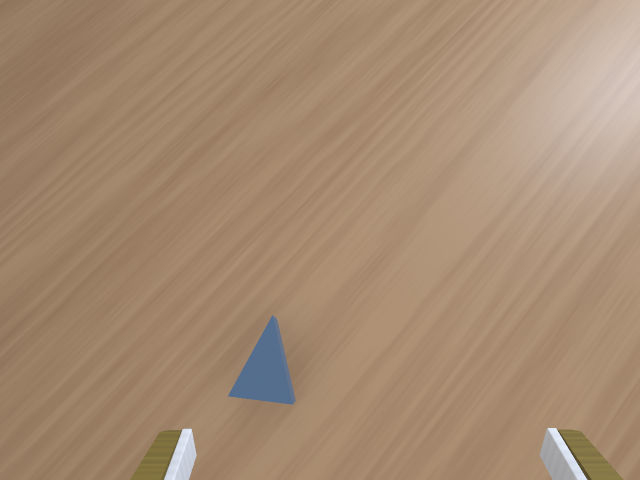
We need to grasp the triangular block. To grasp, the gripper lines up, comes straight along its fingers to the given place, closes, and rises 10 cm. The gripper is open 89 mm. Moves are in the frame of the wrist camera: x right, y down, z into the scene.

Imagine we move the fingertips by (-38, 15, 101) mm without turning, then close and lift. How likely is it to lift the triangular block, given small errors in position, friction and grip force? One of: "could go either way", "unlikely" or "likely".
likely

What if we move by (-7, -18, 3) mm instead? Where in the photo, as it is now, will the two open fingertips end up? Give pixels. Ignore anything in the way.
(172, 367) and (509, 365)

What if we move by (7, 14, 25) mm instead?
(241, 449) and (525, 449)
